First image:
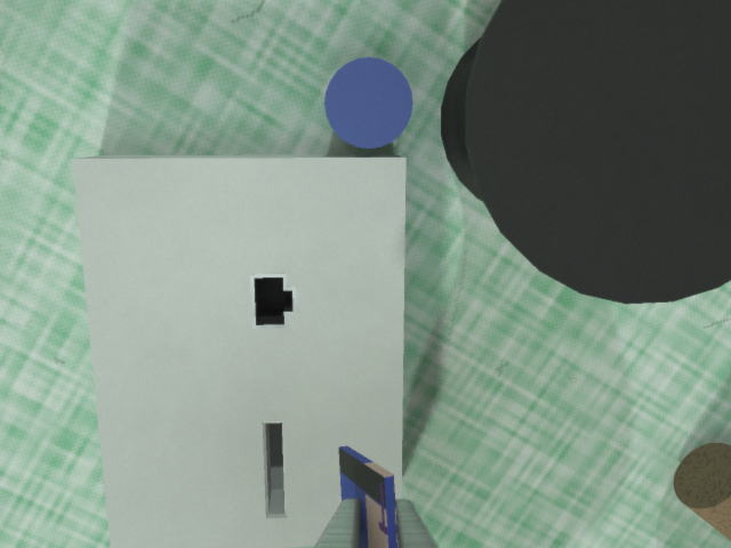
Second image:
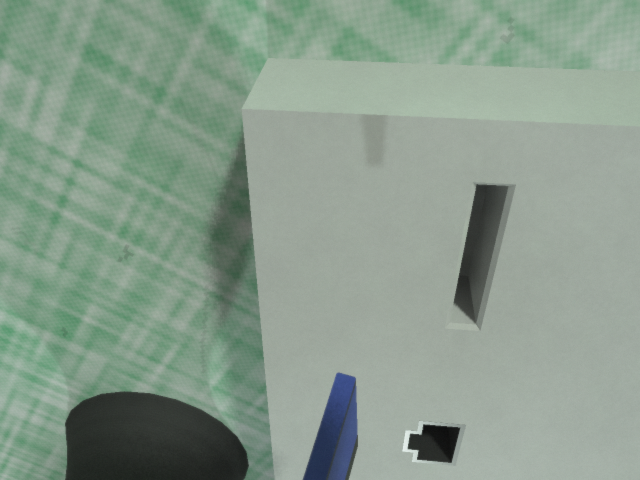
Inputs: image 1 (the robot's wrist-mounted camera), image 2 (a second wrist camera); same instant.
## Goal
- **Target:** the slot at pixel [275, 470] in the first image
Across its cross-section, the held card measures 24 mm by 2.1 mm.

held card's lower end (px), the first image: (345, 500)
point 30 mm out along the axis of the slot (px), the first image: (267, 542)
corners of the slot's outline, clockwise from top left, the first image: (265, 424), (281, 423), (284, 515), (268, 516)
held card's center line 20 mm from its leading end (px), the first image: (372, 525)
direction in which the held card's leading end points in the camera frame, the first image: [-0.29, 0.09, 0.95]
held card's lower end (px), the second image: (349, 412)
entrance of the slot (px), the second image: (476, 263)
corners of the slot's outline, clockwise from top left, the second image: (477, 186), (509, 188), (476, 327), (449, 325)
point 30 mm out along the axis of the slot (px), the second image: (510, 445)
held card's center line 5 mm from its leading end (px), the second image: (337, 453)
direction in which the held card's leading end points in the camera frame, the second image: [0.31, -0.78, 0.54]
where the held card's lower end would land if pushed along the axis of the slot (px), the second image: (359, 283)
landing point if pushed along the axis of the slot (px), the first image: (340, 449)
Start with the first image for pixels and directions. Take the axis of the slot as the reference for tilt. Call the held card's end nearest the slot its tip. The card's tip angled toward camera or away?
away
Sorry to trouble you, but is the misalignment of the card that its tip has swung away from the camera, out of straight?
Yes
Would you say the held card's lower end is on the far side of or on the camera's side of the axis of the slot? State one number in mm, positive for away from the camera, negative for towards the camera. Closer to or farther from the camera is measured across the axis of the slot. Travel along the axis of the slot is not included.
-5.7
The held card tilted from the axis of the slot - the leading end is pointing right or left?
left
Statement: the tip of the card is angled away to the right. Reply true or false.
false
